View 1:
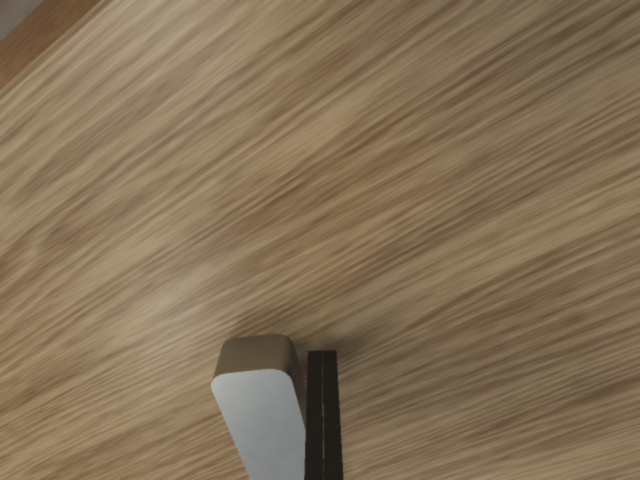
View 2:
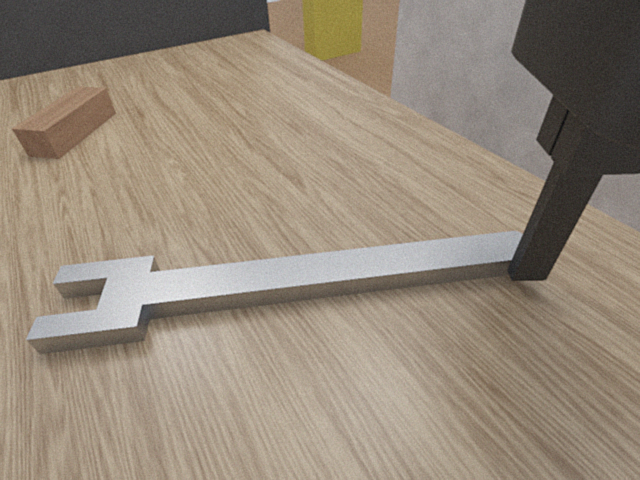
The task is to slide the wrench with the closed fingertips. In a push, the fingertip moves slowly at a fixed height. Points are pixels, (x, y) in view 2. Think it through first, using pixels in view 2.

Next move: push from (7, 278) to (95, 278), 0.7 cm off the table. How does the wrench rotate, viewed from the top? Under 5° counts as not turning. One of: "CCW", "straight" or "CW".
Center of mass: (278, 280)
Looking along the push, its line passes 0.1 cm left of the center of mass.
That leaves almost no lever to turn it.
Answer: straight
